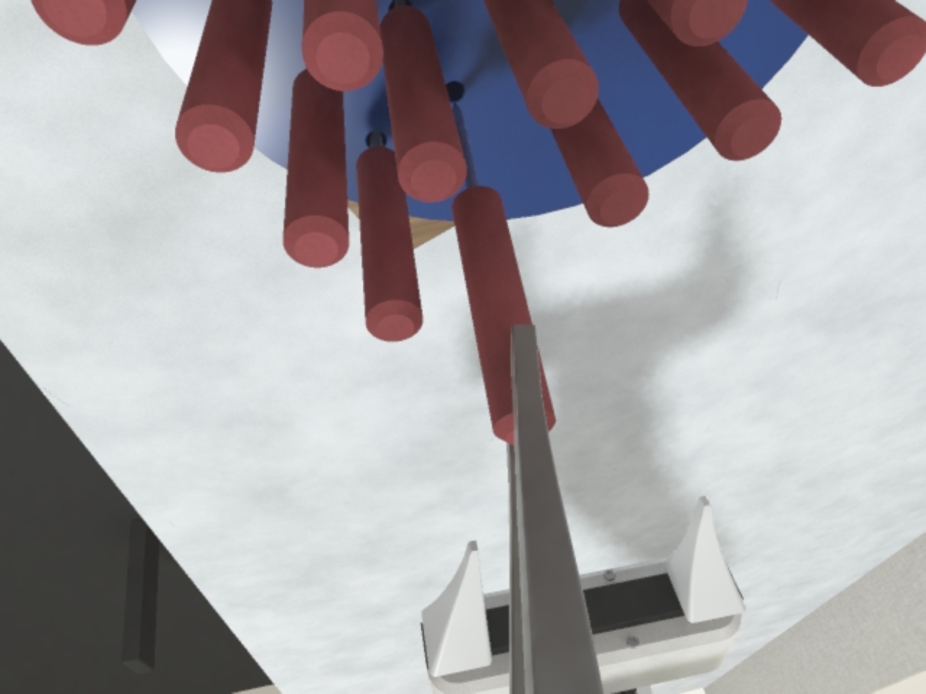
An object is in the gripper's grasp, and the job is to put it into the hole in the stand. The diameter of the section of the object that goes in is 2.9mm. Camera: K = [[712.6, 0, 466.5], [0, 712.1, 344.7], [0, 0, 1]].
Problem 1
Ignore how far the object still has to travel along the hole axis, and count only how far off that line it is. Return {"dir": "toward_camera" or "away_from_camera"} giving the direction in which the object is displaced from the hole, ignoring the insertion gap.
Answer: {"dir": "away_from_camera"}
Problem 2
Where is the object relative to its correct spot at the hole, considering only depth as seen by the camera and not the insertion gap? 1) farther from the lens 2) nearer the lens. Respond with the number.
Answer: 1
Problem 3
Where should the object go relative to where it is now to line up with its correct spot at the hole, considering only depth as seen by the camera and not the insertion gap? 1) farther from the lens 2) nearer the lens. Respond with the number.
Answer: 2
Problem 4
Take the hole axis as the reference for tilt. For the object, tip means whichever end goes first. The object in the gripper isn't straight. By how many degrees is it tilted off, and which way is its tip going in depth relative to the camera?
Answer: 8.2°, tip toward the camera
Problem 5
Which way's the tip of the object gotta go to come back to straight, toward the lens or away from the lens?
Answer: Away
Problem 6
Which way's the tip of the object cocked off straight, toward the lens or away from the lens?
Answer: Toward
